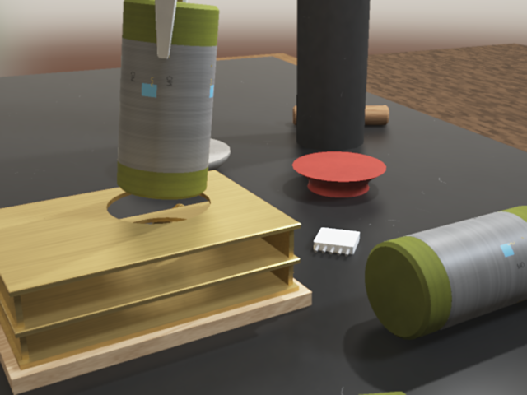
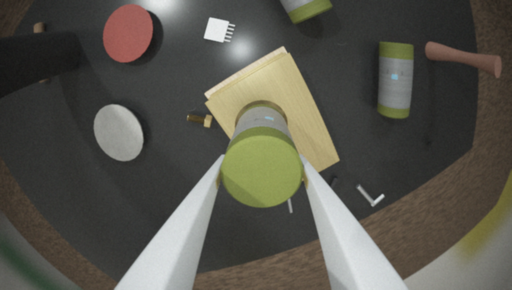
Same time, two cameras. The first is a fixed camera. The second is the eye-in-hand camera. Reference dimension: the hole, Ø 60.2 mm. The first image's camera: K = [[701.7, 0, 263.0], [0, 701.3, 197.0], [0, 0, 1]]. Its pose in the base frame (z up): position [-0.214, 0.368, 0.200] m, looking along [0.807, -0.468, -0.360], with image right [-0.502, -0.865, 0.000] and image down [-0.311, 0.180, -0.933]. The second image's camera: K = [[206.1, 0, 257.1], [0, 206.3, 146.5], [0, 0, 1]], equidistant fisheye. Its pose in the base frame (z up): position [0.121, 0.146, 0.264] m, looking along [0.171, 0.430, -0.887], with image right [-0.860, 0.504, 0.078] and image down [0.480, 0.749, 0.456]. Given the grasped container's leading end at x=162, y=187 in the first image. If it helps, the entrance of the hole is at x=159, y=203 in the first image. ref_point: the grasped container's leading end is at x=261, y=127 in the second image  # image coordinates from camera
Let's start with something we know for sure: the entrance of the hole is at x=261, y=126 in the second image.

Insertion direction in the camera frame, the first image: [0.00, 0.93, 0.36]
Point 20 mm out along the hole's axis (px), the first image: x=157, y=171
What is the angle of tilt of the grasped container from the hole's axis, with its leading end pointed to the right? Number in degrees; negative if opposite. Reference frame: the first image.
-6
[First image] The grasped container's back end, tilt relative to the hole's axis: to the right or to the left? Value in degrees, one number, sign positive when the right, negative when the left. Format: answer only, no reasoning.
+6
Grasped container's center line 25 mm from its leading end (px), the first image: x=164, y=145
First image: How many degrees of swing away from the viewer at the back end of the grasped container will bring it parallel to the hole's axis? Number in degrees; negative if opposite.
-5
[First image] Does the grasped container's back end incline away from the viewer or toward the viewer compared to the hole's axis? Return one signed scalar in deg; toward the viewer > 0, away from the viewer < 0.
-5
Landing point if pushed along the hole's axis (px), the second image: x=260, y=124
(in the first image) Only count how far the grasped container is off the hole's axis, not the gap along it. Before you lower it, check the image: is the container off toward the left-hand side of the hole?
No
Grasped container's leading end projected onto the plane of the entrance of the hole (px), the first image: x=162, y=203
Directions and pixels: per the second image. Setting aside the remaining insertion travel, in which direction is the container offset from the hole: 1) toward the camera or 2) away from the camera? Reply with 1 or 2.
1
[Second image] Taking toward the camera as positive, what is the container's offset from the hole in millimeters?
2.3 mm
